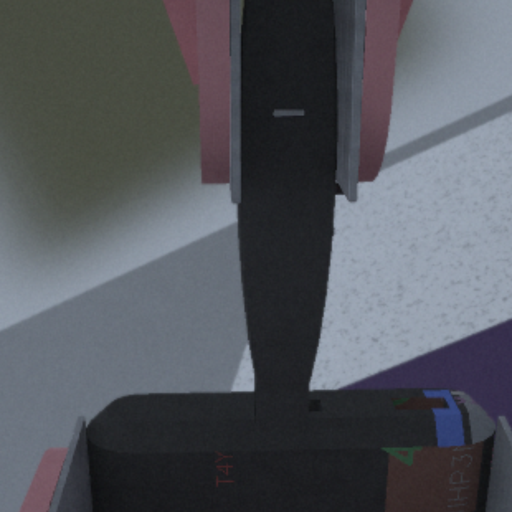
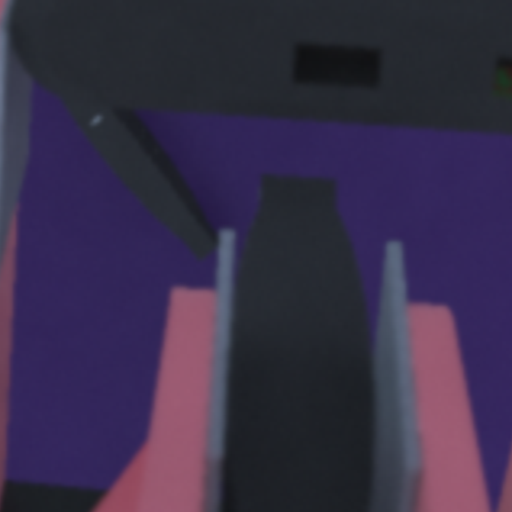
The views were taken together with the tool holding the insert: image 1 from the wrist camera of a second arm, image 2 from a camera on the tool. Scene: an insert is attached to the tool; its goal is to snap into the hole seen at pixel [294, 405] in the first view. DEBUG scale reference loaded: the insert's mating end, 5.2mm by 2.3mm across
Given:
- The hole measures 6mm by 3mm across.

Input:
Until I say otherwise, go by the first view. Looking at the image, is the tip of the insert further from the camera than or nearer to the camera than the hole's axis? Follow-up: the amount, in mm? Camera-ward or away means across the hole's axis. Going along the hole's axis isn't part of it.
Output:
8.7 mm nearer
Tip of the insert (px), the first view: (281, 422)
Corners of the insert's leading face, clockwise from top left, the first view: (254, 418), (306, 417), (308, 427), (255, 428)
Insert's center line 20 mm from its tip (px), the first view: (284, 227)
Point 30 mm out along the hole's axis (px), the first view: (300, 122)
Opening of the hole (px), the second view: (337, 65)
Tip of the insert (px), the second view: (297, 189)
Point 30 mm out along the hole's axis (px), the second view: (347, 289)
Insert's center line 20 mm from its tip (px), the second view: (297, 345)
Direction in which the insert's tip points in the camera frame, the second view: [0.02, -0.50, 0.86]
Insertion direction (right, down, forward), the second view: [0.02, -0.49, 0.87]
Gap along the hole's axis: 2.3 mm
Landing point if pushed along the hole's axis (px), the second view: (297, 174)
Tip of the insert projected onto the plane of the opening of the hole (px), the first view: (281, 443)
